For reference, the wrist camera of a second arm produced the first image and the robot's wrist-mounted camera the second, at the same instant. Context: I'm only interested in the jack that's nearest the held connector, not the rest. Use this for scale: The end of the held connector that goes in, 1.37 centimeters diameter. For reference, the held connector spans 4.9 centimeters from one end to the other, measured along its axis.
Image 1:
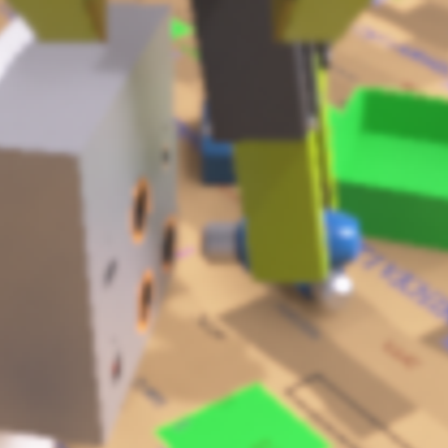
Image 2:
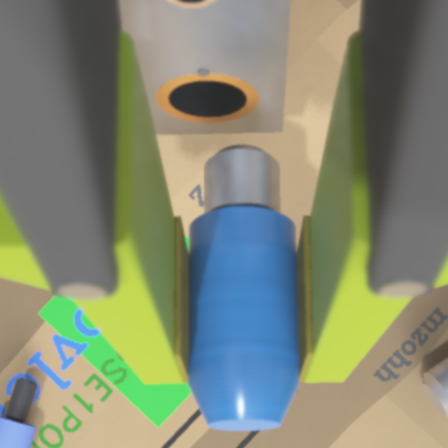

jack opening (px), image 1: [168, 243]
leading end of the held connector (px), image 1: [203, 243]
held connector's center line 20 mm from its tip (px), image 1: [264, 242]
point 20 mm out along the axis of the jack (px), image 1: [231, 249]
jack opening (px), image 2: [207, 99]
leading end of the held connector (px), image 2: [241, 158]
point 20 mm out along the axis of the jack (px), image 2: [209, 209]
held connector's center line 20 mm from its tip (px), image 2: [242, 262]
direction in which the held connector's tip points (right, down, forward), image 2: [-0.01, -0.98, 0.18]
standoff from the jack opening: 10 mm
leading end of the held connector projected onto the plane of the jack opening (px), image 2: [240, 105]
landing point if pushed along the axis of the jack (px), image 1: [173, 240]

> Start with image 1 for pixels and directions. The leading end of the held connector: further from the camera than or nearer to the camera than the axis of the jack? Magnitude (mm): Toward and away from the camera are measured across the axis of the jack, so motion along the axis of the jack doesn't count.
further, 6 mm

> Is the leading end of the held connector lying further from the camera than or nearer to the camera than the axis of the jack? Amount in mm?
further, 6 mm

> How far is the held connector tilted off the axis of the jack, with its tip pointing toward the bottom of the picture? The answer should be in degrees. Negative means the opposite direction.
6

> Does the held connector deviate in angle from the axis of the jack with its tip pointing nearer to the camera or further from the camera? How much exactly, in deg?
further, 4°

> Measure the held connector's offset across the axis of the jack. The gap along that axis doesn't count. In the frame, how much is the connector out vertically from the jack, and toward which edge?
1 mm, toward the top edge

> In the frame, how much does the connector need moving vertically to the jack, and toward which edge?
1 mm, toward the bottom edge
